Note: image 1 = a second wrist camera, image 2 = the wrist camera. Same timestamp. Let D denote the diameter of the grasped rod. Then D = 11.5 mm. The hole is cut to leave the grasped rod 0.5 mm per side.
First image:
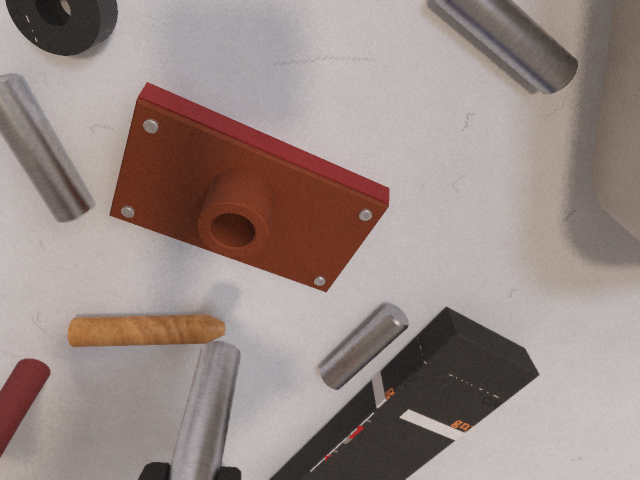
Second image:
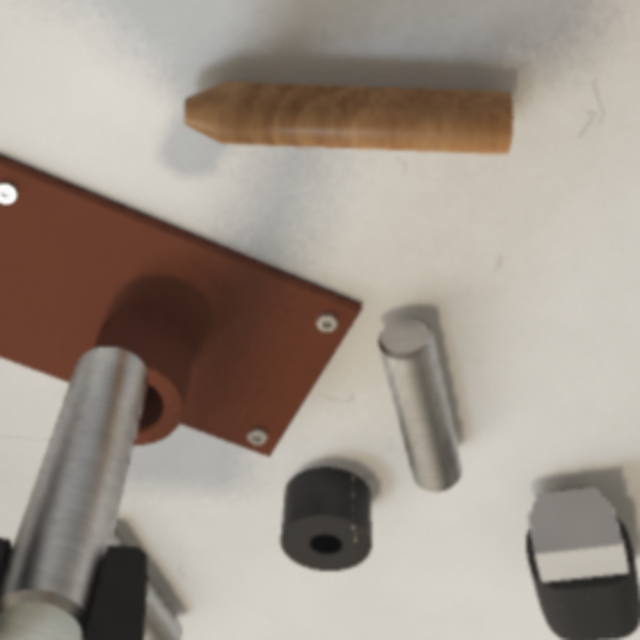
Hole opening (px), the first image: [232, 231]
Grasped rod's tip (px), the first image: [221, 351]
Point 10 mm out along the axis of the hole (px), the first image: [226, 255]
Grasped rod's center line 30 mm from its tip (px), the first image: [197, 457]
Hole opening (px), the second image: [130, 406]
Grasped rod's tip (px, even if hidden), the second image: [112, 373]
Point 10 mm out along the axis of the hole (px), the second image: [121, 445]
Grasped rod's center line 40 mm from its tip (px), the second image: [44, 608]
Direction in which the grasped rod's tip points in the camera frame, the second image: [0.00, -0.40, 0.92]
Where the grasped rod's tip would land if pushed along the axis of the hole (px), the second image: [135, 291]
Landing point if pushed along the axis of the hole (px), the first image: [234, 294]
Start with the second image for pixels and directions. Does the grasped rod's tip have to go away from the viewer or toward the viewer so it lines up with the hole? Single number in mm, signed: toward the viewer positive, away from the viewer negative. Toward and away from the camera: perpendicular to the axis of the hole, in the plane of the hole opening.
-25.8
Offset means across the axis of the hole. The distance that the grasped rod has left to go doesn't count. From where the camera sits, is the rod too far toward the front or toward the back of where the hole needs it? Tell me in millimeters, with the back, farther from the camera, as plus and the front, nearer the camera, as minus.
-25.8 mm
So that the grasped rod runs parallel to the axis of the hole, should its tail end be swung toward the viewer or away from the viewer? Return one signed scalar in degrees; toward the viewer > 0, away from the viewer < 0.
0
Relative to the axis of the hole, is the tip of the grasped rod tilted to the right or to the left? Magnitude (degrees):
0 degrees
